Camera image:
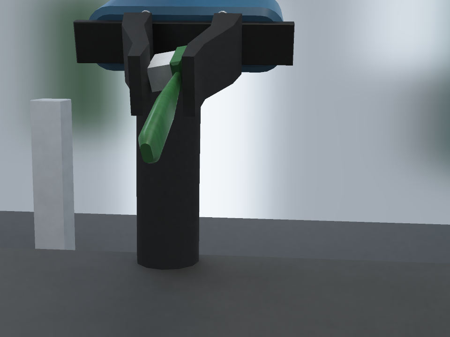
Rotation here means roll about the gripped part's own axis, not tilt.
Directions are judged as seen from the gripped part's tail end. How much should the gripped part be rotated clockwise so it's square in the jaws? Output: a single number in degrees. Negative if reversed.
-11

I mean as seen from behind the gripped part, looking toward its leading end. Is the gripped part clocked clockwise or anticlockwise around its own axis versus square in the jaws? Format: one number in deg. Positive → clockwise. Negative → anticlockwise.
+11
